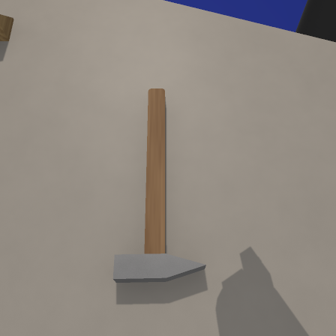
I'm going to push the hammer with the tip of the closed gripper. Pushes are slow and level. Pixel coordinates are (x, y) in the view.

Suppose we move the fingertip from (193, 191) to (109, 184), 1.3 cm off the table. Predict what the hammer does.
It slides, and turns counterclockwise by about 40° (seen from above).
